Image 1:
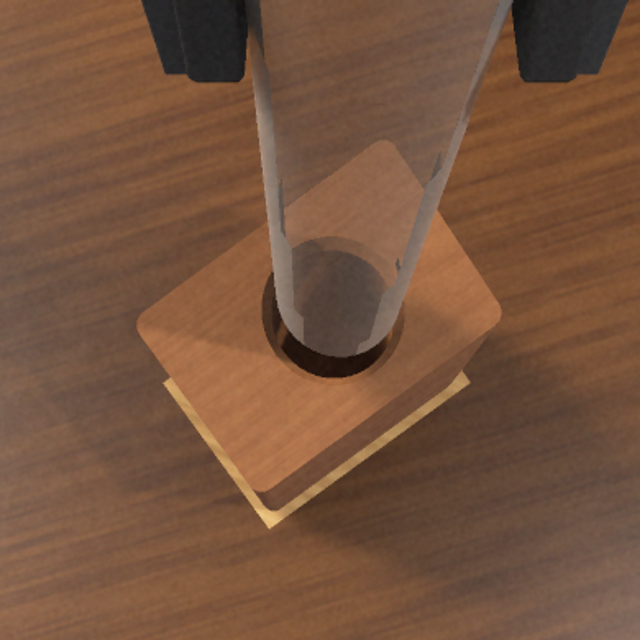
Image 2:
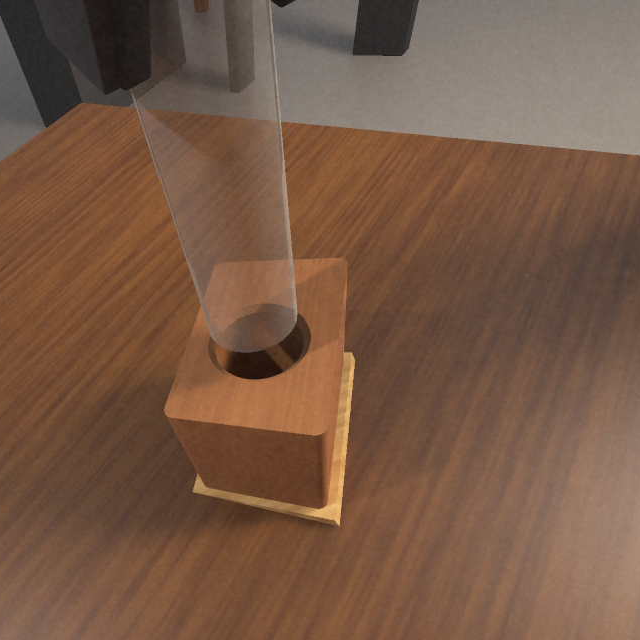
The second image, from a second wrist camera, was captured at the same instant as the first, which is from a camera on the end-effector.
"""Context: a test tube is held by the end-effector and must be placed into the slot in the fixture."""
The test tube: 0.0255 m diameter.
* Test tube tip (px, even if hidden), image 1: [338, 293]
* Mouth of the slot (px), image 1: [333, 311]
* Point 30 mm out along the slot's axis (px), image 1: [339, 248]
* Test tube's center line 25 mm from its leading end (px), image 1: [345, 235]
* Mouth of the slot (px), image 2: [257, 339]
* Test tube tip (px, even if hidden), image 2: [251, 320]
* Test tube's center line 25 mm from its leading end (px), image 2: [237, 250]
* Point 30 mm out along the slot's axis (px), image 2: [242, 262]
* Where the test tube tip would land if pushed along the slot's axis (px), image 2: [255, 341]
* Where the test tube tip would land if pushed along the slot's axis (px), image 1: [337, 310]
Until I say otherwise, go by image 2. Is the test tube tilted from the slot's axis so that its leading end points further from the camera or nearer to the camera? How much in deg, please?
0 degrees
